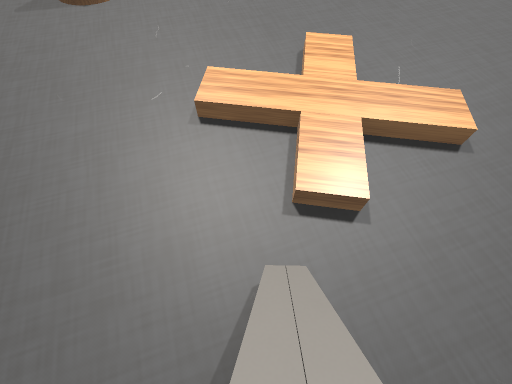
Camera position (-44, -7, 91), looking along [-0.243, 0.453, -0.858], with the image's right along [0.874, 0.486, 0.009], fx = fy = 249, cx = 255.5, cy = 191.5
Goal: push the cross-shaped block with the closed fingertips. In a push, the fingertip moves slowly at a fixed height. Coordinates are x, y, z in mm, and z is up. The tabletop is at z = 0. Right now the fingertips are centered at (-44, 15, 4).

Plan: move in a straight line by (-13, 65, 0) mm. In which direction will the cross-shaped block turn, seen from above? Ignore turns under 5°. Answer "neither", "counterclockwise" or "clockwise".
neither

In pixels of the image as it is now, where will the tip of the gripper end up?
(319, 138)
